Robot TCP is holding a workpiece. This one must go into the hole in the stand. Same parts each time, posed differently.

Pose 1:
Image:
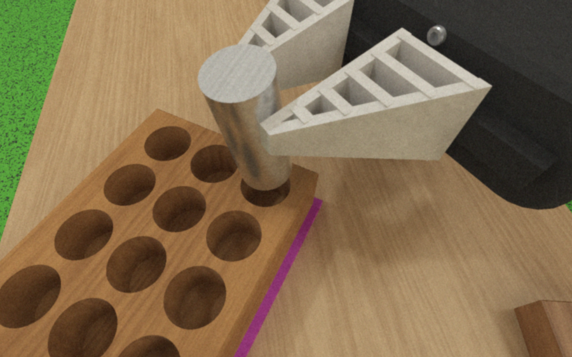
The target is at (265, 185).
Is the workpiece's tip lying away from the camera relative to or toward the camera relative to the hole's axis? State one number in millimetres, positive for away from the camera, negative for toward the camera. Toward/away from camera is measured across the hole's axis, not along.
1.9
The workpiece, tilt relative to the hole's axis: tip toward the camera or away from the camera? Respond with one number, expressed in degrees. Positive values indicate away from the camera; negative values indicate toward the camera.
6
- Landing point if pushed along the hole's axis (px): (267, 181)
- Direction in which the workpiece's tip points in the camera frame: [0.12, 0.44, 0.89]

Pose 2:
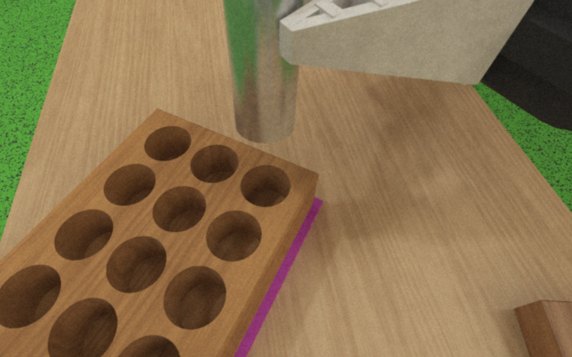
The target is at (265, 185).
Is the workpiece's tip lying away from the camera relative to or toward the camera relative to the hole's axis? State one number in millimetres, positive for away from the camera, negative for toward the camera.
4.9
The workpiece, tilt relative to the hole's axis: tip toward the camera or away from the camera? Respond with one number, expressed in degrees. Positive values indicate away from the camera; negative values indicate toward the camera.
-8
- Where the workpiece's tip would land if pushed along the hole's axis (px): (267, 174)
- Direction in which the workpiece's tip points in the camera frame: [-0.02, 0.65, 0.76]

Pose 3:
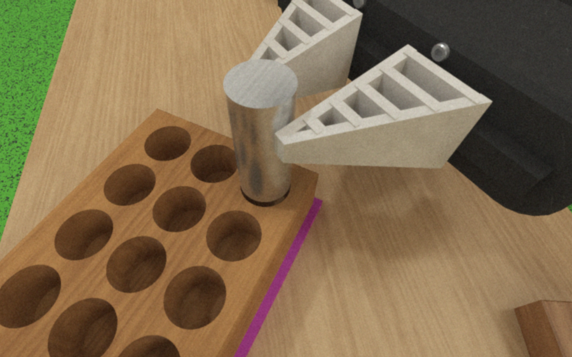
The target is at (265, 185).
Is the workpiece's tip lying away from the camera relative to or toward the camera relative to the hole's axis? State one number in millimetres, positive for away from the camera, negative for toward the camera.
-0.1
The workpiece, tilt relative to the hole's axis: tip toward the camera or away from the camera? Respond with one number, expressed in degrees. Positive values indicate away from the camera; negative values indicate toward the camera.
0
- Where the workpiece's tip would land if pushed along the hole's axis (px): (265, 185)
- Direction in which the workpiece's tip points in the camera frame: [-0.01, 0.53, 0.85]

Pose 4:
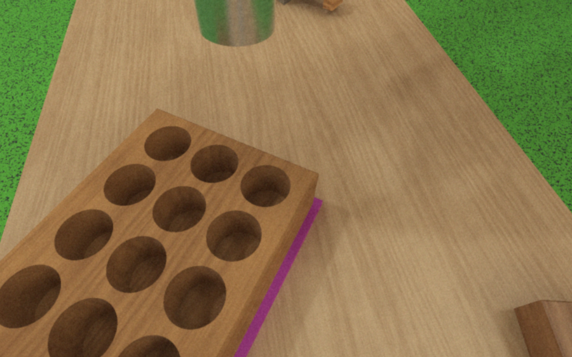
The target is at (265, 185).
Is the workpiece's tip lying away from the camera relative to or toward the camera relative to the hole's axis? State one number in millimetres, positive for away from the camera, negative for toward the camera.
11.1
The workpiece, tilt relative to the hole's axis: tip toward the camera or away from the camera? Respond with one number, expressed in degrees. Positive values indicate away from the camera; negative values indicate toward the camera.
-3
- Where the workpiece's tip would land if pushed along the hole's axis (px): (252, 163)
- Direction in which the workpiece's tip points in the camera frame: [-0.03, 0.57, 0.82]

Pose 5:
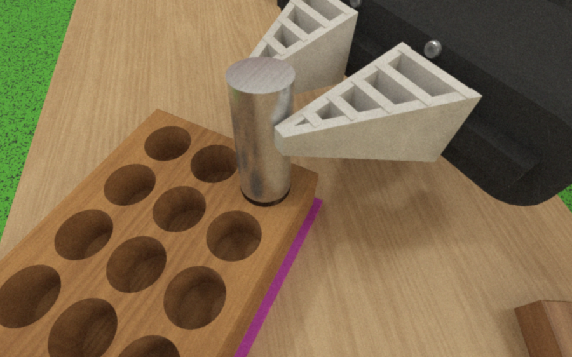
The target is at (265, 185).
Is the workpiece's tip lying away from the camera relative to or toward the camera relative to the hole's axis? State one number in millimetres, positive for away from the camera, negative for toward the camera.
-0.1
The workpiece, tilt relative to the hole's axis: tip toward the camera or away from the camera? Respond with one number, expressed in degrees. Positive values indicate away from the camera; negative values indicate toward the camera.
-7
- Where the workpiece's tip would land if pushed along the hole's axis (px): (265, 185)
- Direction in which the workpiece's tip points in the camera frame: [0.00, 0.64, 0.77]

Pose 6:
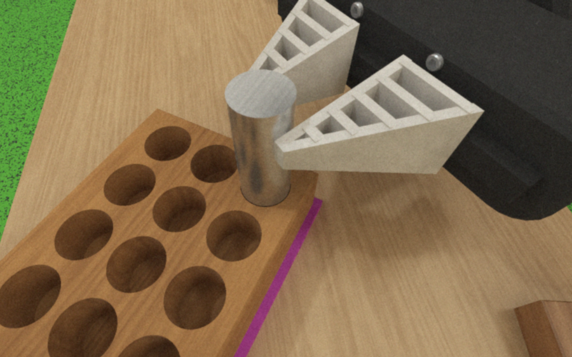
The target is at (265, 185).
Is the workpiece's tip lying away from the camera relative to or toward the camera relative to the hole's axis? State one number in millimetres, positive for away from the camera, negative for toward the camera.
0.0
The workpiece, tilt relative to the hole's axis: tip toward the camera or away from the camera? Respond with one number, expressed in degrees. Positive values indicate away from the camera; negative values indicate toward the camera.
0
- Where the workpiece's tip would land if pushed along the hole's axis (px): (265, 185)
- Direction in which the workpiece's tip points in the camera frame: [-0.01, 0.53, 0.85]
